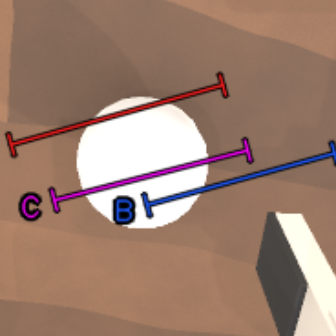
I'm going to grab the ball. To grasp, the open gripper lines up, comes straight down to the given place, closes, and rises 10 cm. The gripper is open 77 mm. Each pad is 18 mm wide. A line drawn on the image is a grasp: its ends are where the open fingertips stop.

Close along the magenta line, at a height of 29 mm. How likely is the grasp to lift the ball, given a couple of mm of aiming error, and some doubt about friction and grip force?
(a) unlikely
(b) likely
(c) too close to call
b
